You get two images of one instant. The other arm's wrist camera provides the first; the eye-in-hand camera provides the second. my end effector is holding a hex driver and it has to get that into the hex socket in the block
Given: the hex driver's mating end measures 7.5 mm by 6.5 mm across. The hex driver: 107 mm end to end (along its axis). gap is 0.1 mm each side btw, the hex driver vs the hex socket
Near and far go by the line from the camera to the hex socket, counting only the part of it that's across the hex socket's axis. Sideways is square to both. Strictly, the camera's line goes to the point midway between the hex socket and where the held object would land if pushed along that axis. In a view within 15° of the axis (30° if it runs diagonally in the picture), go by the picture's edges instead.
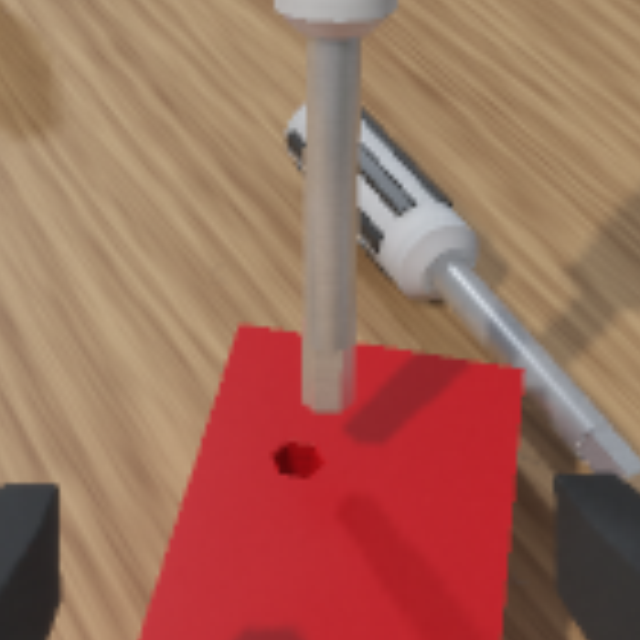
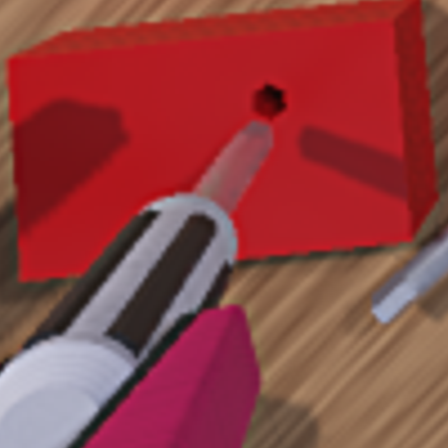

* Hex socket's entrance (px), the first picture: (297, 458)
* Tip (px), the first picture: (327, 404)
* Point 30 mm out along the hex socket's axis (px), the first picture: (307, 296)
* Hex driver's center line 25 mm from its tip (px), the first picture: (330, 239)
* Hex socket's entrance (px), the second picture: (268, 102)
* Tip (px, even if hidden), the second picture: (255, 139)
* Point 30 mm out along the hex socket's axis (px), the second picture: (192, 165)
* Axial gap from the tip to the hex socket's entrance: 9.8 mm
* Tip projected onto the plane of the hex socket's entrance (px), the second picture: (277, 119)
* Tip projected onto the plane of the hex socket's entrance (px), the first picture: (324, 455)
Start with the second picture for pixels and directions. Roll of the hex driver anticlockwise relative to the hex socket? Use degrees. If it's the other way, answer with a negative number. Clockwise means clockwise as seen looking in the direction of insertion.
8
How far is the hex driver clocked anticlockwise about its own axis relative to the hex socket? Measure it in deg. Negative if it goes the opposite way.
8
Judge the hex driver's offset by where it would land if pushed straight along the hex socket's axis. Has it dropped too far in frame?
Yes
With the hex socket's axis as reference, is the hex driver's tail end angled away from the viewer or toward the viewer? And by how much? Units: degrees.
15° toward
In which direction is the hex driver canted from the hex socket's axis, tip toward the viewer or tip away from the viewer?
Away
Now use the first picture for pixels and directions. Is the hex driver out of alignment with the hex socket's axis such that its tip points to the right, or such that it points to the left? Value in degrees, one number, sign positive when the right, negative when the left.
3
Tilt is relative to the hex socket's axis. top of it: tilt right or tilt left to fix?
right
